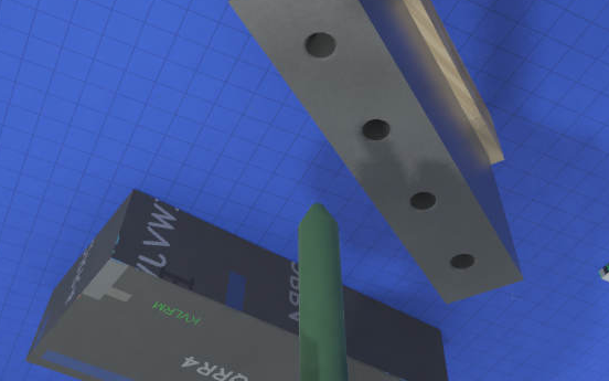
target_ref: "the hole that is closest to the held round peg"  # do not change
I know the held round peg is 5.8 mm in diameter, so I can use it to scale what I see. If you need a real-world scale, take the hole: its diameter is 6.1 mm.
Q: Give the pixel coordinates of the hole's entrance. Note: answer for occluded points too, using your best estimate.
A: [320, 46]

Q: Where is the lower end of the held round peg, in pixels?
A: [317, 206]

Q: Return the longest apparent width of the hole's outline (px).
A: 31

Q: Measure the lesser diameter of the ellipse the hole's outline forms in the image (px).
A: 25

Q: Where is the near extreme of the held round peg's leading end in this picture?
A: [317, 202]

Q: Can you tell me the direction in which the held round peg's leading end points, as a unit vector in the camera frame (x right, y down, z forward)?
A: [-0.04, -0.67, 0.74]

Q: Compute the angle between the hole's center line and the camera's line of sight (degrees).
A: 34.1

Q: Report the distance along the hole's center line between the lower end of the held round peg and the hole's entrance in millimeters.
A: 41.6 mm

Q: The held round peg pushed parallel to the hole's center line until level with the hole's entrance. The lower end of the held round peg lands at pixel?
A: [320, 47]

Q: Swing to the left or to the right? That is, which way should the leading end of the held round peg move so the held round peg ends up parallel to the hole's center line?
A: right

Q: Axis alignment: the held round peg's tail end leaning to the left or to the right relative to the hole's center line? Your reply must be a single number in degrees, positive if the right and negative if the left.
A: 2.7

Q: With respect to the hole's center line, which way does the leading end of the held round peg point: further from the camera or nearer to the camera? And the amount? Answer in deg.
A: 7.5° nearer

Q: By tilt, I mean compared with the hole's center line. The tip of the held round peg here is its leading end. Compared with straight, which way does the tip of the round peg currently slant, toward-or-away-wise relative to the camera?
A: Toward the camera
